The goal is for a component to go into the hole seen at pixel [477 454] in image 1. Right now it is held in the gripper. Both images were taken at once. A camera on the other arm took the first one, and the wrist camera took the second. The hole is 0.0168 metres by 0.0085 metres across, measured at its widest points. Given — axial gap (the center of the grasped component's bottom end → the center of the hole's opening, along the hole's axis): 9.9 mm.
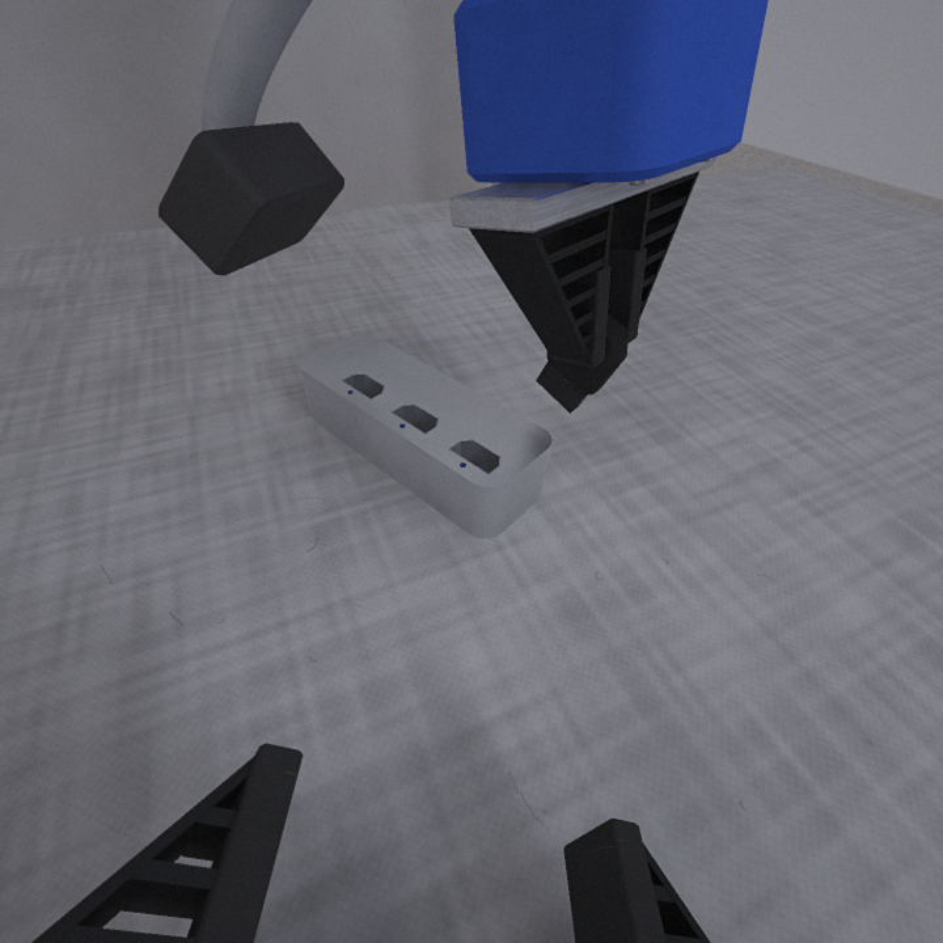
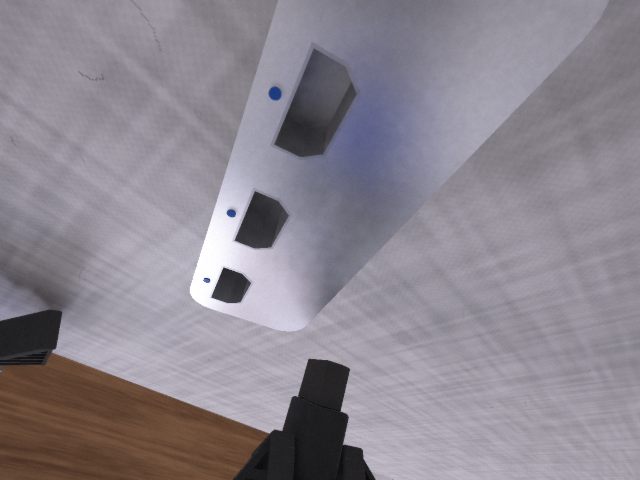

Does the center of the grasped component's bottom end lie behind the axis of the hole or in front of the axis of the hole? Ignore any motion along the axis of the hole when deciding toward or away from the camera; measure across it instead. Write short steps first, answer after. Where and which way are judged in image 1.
Image 1: tip at (559, 392), hole at (477, 454)
Image 2: tip at (329, 363), hole at (231, 288)
Let g be the gap along the axis, d the offset away from image 1's camera, and s the offset to the right in image 1
s ≈ 24.6 mm
In image 1 it looks 23.5 mm out along the axis: 0.74 g + 0.67 d - 0.07 s = 23.5
In image 2 it looks 12.7 mm out along the axis: 0.85 g - 0.26 d + 0.46 s = 12.7
Solving: g = 9.8 mm, d = 26.8 mm
Answer: behind
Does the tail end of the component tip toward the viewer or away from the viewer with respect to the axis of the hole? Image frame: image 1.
toward
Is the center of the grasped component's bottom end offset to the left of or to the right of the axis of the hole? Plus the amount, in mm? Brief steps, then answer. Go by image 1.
Tip at (559, 392), hole at (477, 454)
Gap along the axis ≈ 9.9 mm
Pushed straight in, it lands at (555, 414)
Its miss has a component of 71.3 px to the right
Scale that way ≈ 2.9 px/mm
Offset = 71.3 / 2.9 = 24.6 mm
Answer: right, 24.6 mm
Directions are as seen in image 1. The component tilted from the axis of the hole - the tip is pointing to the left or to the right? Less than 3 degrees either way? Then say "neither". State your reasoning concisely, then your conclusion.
Tip at (559, 392)
30 mm back along its center line: (602, 330)
If it were straight, that would be at (575, 311)
The difference has a component of 28.7 px to the right
At about 3.35 px/mm, that's 28.7 / 3.35 = 8.6 mm
Its tail end leans asin(8.6 / 30) = 17° that way, so its tip points to the left
Answer: left
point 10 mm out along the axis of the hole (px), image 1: (478, 431)
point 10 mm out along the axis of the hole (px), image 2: (220, 319)
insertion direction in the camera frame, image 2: [0.10, -0.71, 0.70]
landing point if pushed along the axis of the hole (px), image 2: (332, 333)
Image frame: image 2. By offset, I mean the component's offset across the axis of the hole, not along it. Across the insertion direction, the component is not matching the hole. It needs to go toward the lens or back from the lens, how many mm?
Toward the lens, 15.3 mm.
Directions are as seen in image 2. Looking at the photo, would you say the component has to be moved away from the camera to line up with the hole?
No
